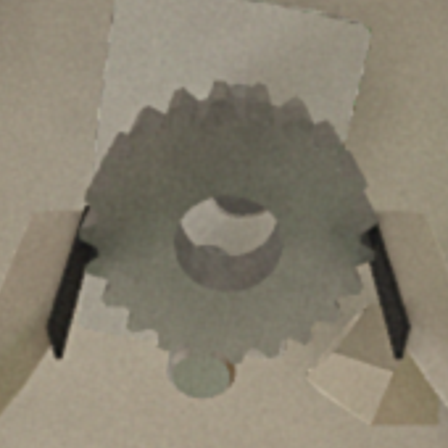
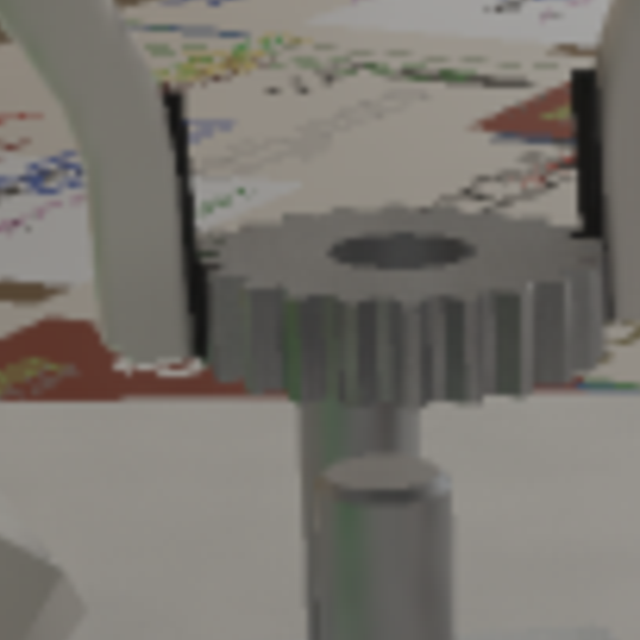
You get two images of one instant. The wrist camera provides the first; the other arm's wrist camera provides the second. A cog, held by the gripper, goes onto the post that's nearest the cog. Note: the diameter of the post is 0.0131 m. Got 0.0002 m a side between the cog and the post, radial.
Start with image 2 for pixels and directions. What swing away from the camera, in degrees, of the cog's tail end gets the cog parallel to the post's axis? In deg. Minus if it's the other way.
0
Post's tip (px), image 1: x=243, y=184
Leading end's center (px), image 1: x=228, y=213
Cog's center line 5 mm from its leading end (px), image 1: x=228, y=229
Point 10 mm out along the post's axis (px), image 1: x=245, y=211
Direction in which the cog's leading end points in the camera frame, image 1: [0.00, -0.42, 0.91]
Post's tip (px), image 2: x=382, y=472
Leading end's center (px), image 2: x=404, y=351
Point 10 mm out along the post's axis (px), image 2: x=379, y=370
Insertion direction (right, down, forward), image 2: [-0.02, 0.93, 0.37]
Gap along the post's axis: 11.8 mm
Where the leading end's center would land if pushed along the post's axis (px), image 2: x=408, y=471
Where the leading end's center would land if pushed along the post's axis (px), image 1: x=228, y=181
